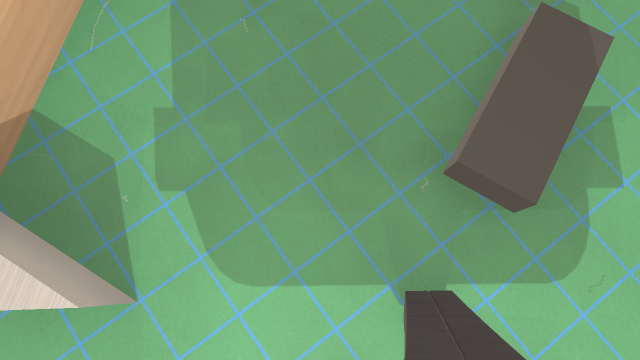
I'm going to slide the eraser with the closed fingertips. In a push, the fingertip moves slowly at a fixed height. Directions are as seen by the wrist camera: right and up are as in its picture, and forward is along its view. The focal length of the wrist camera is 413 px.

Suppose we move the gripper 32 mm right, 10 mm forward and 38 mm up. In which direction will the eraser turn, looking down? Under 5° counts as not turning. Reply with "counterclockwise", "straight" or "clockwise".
counterclockwise

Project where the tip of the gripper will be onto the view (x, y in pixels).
(522, 165)

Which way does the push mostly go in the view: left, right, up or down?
up
